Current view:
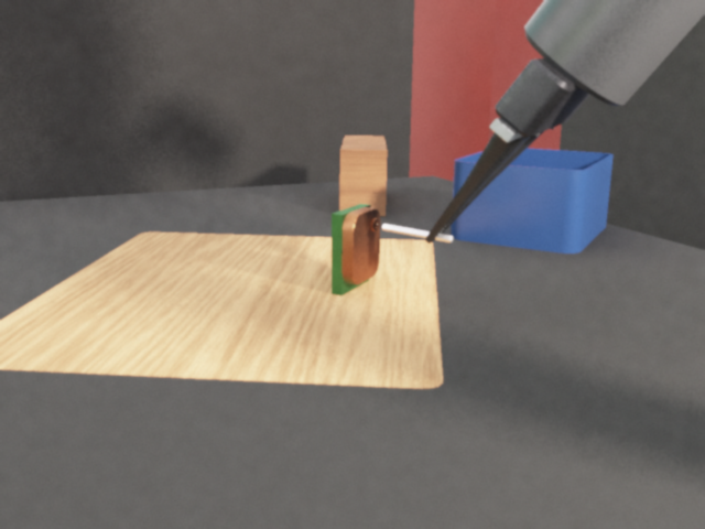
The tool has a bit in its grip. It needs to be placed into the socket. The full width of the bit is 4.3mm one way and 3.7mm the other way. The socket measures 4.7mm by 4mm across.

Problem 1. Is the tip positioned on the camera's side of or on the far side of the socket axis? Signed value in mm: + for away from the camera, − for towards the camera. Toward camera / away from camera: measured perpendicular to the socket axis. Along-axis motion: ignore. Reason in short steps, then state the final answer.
Tip at (383, 226), socket at (376, 224)
Gap along the axis ≈ 10.5 mm
Pushed straight in, it lands at (368, 225)
Its miss has a component of 7.2 px towards the camera
Scale that way ≈ 0.65 px/mm
Offset = 7.2 / 0.65 = 11.1 mm
Final answer: -11.1
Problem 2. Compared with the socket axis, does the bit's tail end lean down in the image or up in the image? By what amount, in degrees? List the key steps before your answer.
Tip at (383, 226)
30 mm back along its center line: (426, 234)
If it were straight, that would be at (427, 232)
The difference has a component of 2.8 px down in the image
At about 1.62 px/mm, that's 2.8 / 1.62 = 1.7 mm
Its tail end leans asin(1.7 / 30) = 3° that way, so its tip points up in the image
Final answer: Down, 3°
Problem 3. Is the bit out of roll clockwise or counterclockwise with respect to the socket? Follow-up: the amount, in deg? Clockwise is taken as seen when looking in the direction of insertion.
Can't tell exactly from this view: probably between 23° clockwise and 52° counterclockwise. I'd look again from closer, or from another side.
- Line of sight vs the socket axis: 65°
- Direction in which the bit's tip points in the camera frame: [-0.88, -0.19, 0.44]
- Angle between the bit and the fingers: 56°
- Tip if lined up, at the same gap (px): (390, 226)
